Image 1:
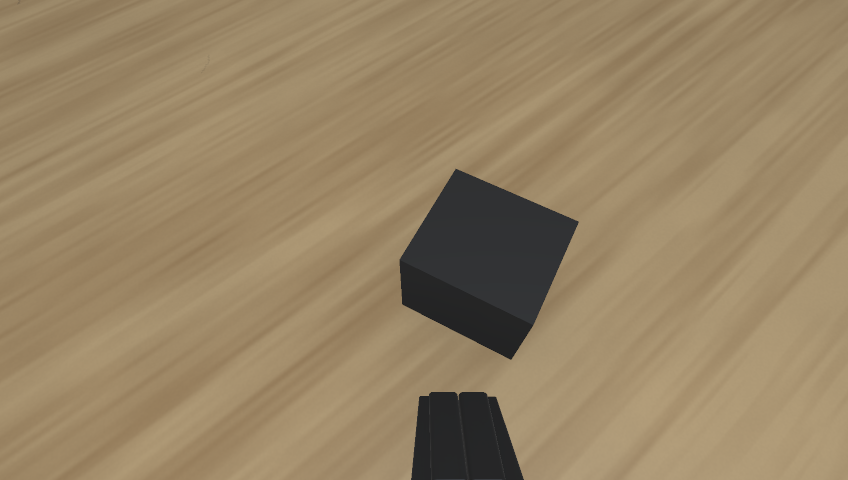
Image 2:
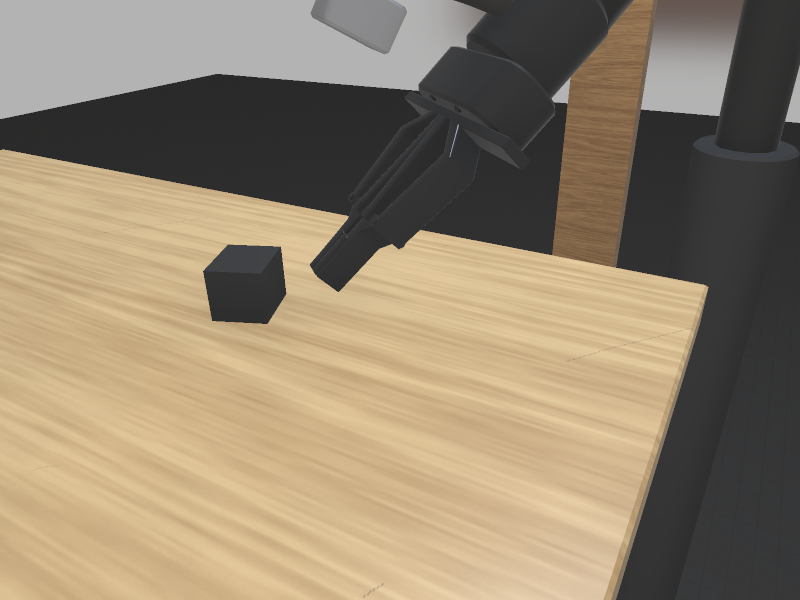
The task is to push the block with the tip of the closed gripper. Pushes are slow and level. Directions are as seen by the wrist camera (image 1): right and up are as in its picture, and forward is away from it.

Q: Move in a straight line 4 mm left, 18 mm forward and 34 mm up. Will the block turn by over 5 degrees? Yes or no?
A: Yes

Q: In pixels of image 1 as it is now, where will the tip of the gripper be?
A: [438, 283]

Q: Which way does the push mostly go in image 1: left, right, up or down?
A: up

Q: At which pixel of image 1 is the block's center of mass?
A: [484, 266]

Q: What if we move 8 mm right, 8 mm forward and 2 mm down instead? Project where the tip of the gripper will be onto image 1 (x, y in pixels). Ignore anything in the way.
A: [485, 421]

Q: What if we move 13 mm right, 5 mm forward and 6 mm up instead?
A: [503, 394]

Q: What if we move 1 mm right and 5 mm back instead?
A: [464, 434]
